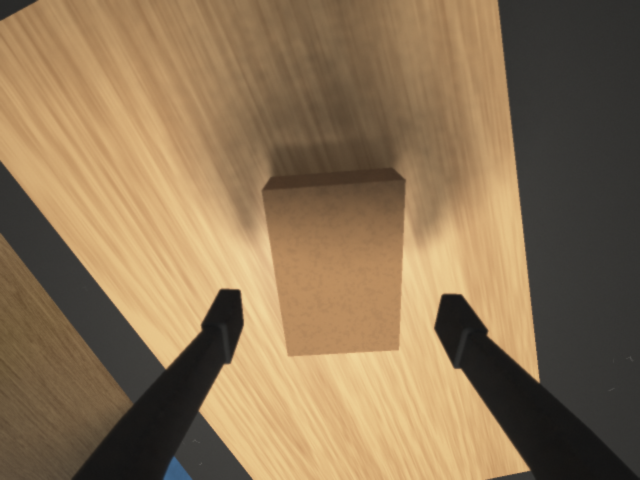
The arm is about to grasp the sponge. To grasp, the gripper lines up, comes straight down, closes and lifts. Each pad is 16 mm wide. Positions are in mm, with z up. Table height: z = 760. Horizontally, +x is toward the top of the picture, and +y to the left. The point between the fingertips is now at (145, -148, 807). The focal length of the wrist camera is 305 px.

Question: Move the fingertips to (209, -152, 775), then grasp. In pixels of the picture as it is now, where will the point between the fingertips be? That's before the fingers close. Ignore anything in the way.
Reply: (348, 136)

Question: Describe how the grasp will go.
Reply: The fingers miss it, and close on air.

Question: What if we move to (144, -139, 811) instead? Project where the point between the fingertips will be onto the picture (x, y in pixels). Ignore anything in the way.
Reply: (317, 316)

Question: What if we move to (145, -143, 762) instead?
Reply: (326, 257)

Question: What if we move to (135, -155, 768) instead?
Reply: (349, 279)

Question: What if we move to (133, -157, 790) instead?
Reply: (356, 308)

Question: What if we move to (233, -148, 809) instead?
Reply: (348, 61)

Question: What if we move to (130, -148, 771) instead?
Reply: (335, 290)
